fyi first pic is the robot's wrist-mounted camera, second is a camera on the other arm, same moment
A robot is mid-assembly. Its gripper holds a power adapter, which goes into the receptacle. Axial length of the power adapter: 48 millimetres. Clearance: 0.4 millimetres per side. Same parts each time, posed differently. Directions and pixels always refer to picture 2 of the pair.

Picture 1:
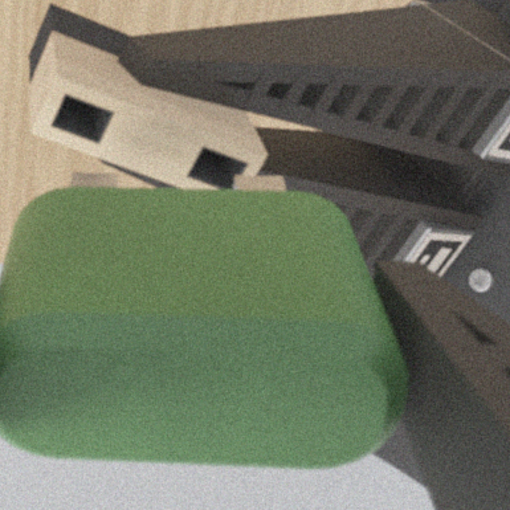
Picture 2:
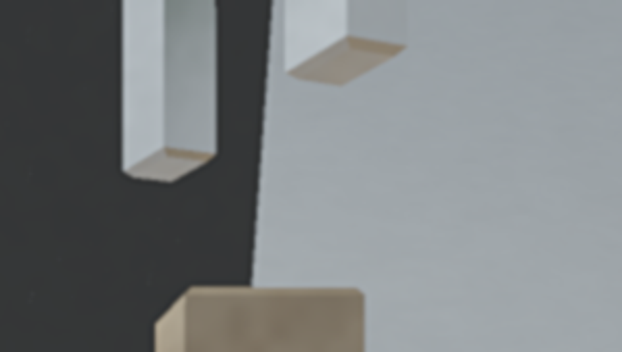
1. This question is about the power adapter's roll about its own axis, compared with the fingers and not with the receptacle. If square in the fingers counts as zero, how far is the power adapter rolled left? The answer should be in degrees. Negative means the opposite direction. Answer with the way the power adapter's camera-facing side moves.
0

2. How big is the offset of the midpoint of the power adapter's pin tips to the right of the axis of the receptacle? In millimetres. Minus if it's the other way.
0.3

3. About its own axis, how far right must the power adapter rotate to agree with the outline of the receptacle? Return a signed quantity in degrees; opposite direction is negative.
-24

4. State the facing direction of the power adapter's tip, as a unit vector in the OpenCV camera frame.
[0.00, 1.00, -0.06]

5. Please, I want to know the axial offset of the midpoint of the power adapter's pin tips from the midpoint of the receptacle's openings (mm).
11.3

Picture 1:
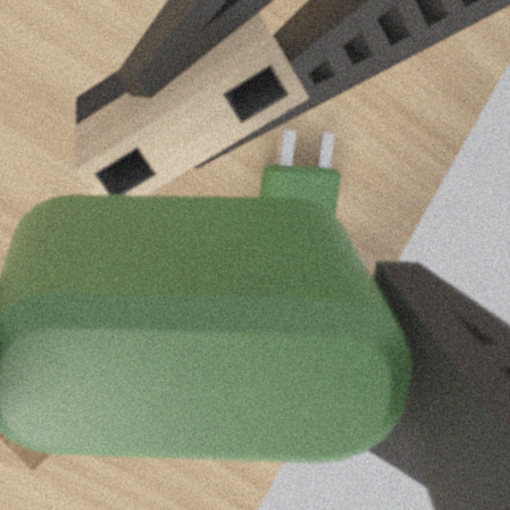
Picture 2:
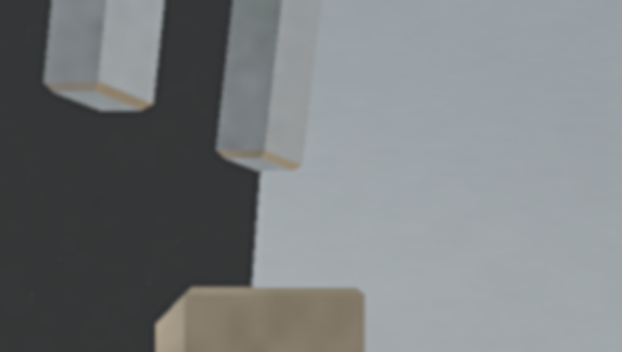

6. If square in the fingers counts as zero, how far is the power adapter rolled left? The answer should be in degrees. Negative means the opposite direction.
0

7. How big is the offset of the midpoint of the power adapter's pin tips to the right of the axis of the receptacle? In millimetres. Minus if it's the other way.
-3.8

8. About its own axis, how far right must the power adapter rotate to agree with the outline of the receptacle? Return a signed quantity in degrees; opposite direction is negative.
34

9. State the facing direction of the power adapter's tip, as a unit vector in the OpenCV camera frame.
[-0.11, 0.99, 0.08]

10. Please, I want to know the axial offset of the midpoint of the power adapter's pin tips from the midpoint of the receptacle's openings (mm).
11.9

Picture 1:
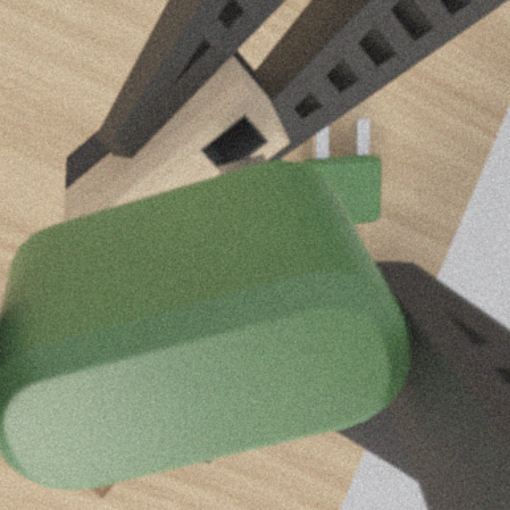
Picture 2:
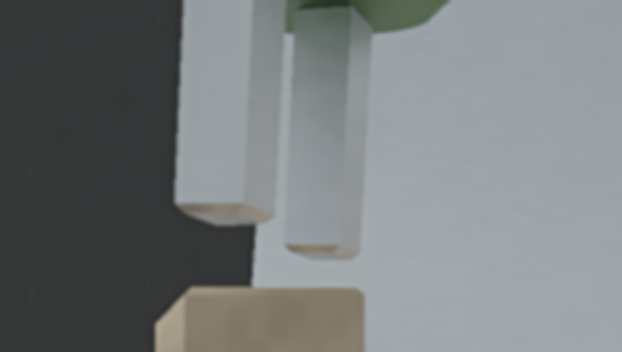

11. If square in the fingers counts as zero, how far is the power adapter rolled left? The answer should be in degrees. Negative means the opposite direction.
-18

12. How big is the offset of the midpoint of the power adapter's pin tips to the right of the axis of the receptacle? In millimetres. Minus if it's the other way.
2.3

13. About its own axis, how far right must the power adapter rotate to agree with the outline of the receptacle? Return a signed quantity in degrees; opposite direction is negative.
23

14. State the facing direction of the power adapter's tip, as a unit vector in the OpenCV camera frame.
[-0.04, 1.00, 0.08]

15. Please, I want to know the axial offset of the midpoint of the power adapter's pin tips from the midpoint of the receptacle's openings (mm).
4.3

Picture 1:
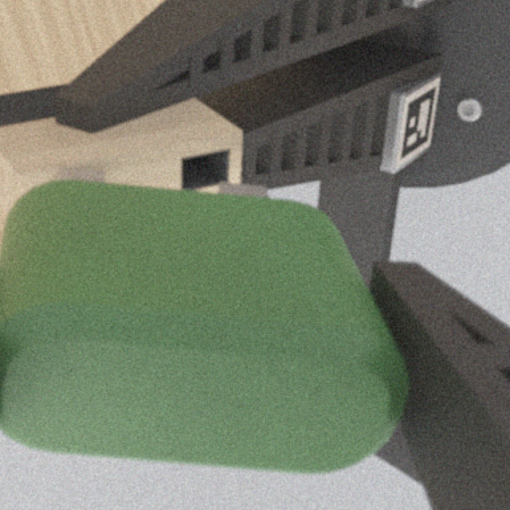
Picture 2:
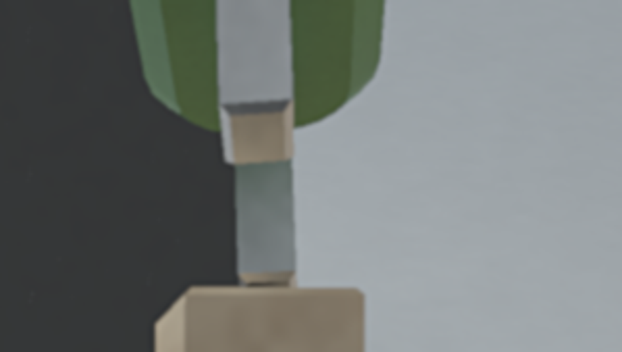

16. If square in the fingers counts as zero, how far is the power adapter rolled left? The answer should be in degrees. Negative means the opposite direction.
6

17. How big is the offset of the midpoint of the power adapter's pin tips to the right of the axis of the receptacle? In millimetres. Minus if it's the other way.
1.4

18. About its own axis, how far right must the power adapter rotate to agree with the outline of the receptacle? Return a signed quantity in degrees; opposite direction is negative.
8

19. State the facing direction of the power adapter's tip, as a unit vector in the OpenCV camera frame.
[0.00, 0.96, -0.28]

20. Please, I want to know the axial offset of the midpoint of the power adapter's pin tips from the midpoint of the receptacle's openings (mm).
4.9

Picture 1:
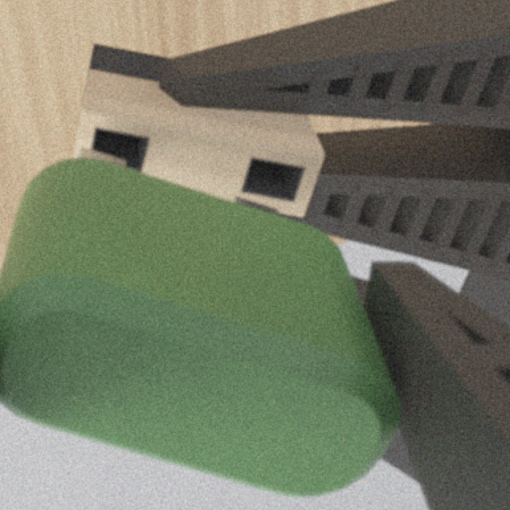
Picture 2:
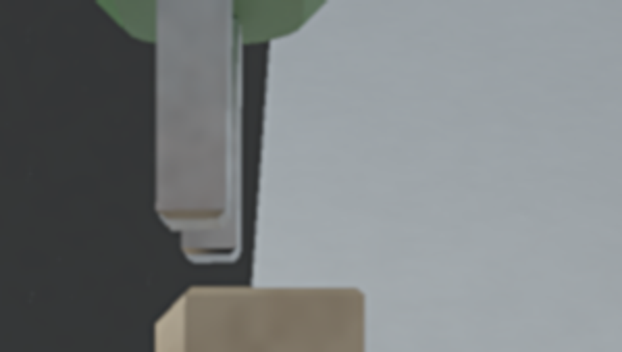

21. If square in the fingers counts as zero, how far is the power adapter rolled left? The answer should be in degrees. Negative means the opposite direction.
18

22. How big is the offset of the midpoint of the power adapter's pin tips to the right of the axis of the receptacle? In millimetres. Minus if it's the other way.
-2.5

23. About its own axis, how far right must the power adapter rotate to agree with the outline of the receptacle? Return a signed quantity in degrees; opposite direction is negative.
7

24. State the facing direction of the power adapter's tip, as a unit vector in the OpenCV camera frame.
[0.00, 1.00, 0.07]

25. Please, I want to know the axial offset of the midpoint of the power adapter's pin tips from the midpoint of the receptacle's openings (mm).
4.3
